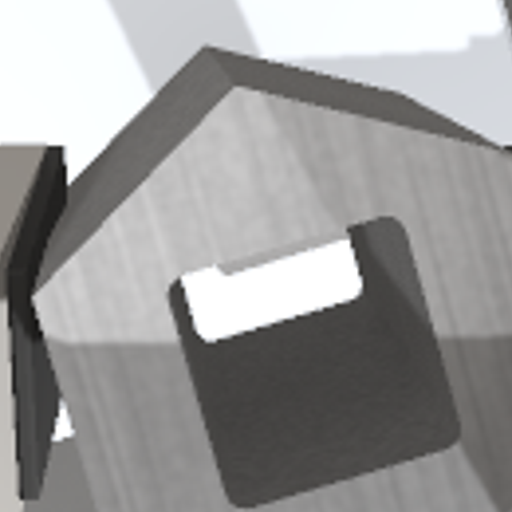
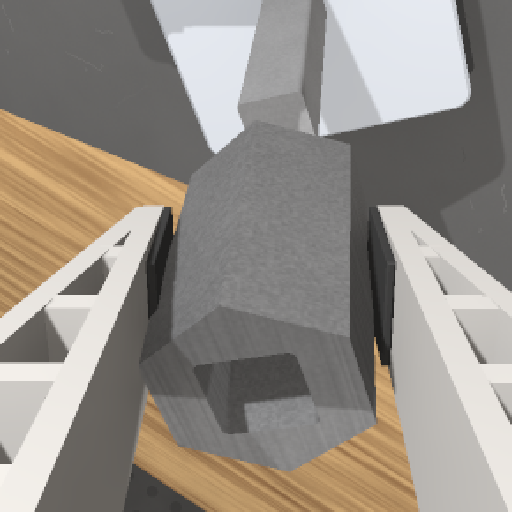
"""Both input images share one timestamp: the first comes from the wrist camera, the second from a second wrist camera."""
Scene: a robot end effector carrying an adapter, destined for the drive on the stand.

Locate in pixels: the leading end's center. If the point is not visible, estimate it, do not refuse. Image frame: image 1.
[259, 238]
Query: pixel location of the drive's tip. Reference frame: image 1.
[268, 189]
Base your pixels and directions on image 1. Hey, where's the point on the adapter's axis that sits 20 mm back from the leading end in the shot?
[281, 286]
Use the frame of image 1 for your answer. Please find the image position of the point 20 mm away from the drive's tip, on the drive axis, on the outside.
[287, 223]
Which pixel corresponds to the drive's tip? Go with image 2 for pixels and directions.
[277, 126]
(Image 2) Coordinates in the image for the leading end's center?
[281, 197]
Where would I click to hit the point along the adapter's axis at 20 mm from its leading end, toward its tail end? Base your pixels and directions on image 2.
[271, 277]
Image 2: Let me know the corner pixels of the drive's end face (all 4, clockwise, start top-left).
[235, 105], [301, 90], [318, 147], [255, 160]
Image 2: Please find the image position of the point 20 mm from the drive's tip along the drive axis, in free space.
[268, 186]
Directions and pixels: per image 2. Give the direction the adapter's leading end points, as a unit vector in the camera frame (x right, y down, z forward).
[0.10, -0.57, 0.81]
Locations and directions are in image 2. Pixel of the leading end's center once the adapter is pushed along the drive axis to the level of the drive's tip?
[290, 124]
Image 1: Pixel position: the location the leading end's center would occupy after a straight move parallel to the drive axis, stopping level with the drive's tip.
[240, 196]
